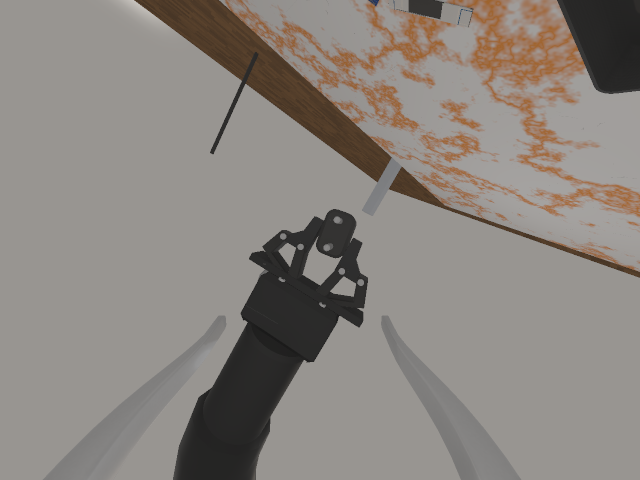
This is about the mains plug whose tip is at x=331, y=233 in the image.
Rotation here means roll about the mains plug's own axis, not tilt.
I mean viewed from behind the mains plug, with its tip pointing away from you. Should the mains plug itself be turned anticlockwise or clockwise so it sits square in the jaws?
Anticlockwise
